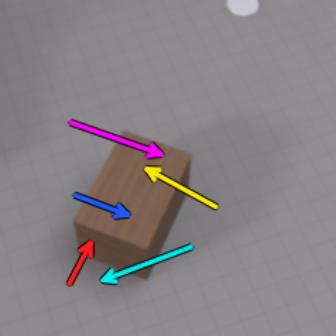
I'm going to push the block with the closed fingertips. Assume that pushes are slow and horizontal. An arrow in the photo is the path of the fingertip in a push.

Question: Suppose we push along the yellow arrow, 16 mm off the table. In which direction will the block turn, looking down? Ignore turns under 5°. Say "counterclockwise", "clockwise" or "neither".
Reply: counterclockwise
